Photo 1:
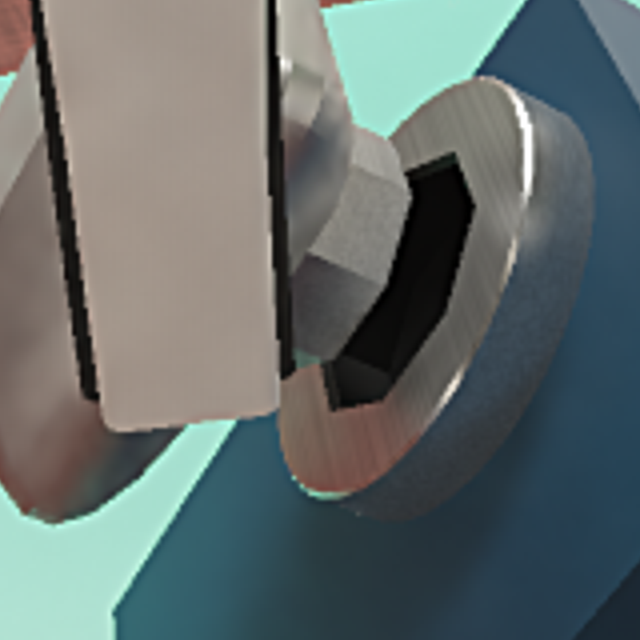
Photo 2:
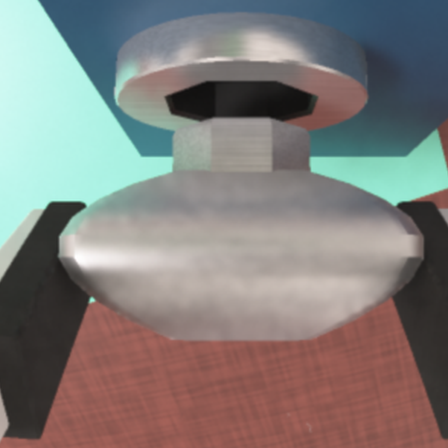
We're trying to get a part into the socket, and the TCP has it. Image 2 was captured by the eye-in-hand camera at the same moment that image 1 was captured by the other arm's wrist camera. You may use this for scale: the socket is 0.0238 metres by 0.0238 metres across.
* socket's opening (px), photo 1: (391, 281)
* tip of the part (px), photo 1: (343, 260)
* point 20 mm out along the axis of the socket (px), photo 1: (206, 200)
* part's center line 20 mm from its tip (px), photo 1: (154, 177)
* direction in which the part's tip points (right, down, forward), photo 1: [0.81, 0.30, 0.51]
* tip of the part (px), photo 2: (241, 135)
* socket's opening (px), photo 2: (241, 105)
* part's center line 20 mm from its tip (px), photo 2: (241, 254)
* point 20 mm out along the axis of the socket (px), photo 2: (241, 221)
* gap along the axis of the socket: 5.4 mm
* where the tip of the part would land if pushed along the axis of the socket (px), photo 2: (241, 105)
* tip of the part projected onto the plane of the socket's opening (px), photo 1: (391, 281)
